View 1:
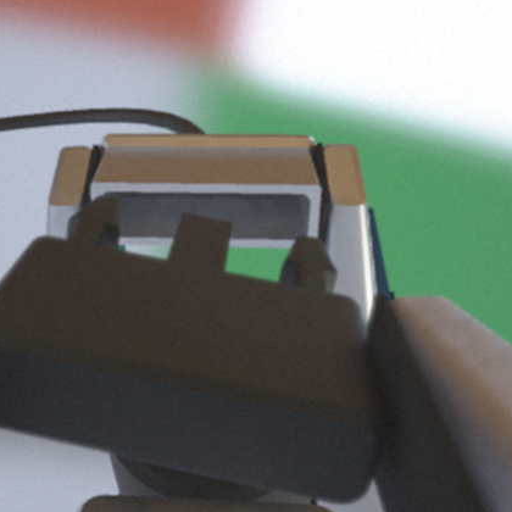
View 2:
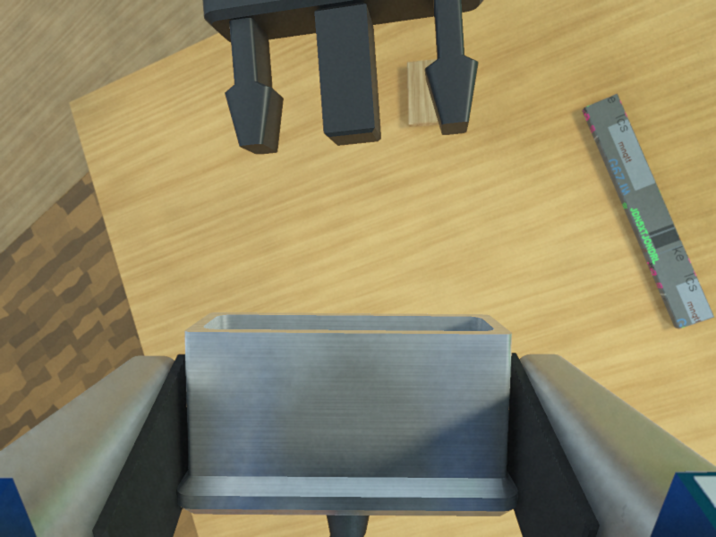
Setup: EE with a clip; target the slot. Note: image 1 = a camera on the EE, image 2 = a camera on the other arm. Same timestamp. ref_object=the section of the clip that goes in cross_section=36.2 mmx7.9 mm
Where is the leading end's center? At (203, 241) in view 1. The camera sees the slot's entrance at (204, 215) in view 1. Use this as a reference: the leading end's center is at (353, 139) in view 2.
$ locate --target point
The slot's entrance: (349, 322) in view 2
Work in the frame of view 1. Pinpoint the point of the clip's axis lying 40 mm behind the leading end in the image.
(158, 418)
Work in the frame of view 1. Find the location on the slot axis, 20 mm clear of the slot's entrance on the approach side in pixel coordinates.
(201, 272)
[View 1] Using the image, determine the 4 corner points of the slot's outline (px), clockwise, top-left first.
(99, 191), (311, 193), (307, 240), (102, 237)
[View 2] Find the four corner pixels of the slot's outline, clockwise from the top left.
(199, 329), (219, 314), (480, 316), (497, 331)
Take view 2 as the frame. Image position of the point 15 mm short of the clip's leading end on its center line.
(346, 35)
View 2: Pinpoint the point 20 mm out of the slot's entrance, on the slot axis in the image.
(350, 172)
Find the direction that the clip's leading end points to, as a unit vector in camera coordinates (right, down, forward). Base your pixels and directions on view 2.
[0.07, 1.00, 0.04]
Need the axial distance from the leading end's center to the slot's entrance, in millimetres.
25 mm
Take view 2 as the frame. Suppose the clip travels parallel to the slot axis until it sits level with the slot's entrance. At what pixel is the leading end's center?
(352, 310)
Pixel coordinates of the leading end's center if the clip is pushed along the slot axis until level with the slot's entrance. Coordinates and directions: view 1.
(206, 173)
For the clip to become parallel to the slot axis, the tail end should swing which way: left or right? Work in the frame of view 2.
Right
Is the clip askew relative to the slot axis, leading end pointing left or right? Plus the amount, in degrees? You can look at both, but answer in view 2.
Right, 5 degrees
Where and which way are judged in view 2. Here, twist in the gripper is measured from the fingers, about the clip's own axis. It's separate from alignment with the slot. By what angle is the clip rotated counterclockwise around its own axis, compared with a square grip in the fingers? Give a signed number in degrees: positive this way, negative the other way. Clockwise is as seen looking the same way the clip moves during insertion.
-9
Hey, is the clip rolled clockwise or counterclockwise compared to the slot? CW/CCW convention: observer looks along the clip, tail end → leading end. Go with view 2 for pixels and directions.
Clockwise
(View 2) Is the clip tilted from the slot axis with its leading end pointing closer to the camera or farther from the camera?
Closer
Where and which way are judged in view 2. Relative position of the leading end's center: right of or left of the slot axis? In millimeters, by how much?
0 mm
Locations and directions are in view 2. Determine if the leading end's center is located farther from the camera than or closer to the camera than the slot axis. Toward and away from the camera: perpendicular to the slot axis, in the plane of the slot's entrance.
Farther
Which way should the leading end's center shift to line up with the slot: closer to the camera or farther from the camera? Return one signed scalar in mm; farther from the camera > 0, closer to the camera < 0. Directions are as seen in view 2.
-8
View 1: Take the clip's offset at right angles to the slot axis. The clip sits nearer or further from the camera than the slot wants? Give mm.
Nearer, 8 mm.
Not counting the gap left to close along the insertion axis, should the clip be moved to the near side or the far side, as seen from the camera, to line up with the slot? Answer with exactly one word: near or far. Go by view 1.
far
